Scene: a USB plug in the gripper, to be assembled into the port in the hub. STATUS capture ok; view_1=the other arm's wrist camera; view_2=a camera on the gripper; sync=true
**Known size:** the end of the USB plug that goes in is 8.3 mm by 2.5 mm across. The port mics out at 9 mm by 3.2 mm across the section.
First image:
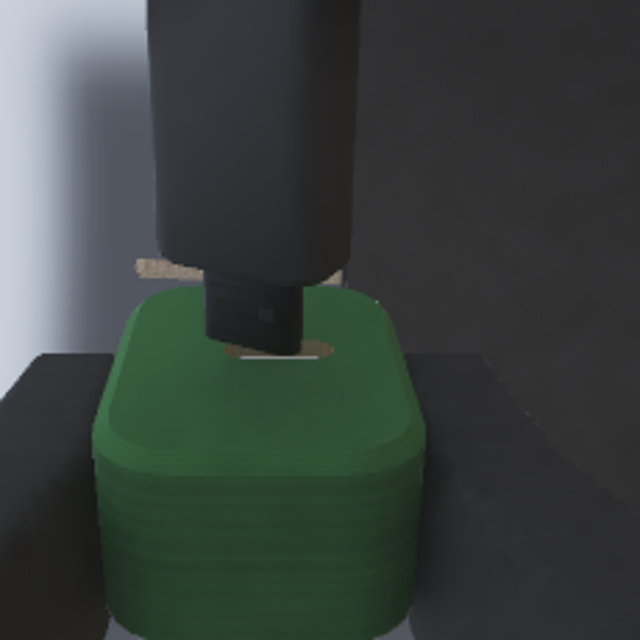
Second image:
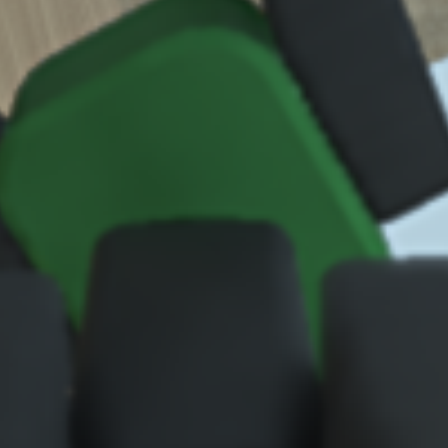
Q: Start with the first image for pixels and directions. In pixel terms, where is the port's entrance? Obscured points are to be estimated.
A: [279, 349]

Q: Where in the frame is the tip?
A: [252, 342]

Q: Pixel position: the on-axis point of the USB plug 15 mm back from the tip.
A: [252, 154]

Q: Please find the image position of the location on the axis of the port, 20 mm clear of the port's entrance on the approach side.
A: [281, 105]

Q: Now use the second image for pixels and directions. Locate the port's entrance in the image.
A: [190, 268]

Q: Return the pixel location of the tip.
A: [192, 232]

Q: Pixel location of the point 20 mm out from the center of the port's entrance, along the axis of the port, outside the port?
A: [194, 398]

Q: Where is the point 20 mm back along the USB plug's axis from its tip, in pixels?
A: [195, 355]

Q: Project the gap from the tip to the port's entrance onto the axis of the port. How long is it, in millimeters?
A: 2.2 mm

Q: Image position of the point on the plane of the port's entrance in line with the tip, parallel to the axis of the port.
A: [192, 220]

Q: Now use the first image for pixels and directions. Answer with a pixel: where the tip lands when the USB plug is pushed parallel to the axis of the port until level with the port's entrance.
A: [252, 368]

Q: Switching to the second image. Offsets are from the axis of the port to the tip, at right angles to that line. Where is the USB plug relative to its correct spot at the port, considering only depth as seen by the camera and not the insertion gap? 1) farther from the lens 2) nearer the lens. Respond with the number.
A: 2

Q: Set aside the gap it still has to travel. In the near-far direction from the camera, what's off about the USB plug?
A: It's too near the camera.

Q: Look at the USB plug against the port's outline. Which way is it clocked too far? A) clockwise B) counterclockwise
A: A

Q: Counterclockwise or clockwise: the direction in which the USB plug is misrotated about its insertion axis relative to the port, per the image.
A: clockwise

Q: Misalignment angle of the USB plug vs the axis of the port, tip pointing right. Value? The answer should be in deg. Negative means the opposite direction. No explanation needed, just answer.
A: 0

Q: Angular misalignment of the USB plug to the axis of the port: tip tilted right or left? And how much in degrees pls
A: 0 degrees

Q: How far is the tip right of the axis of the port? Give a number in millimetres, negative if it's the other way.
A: 0.3
